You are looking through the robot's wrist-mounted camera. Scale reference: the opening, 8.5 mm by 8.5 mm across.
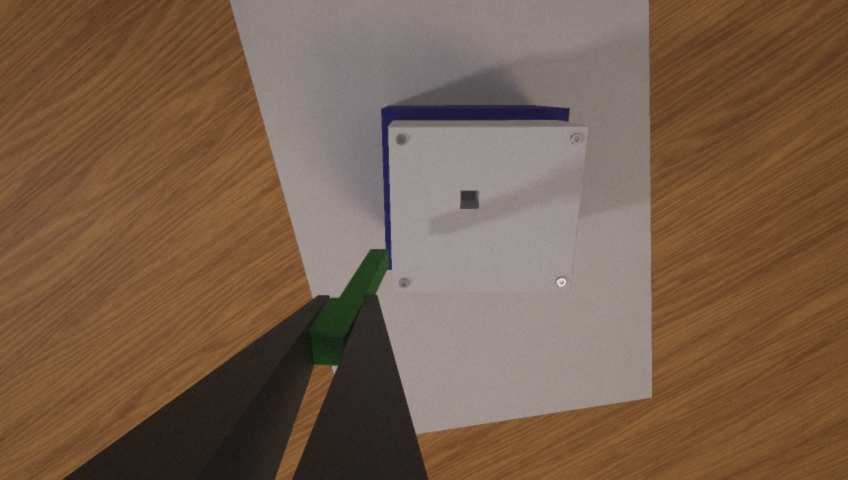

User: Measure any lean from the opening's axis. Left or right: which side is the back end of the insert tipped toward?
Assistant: Left
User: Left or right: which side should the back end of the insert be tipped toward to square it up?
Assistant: Right
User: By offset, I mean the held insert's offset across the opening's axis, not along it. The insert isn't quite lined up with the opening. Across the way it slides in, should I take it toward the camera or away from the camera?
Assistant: toward
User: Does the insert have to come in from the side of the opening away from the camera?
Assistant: Yes
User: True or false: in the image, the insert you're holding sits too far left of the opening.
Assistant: True
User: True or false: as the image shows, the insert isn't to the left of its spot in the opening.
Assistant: False
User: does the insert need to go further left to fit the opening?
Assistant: no
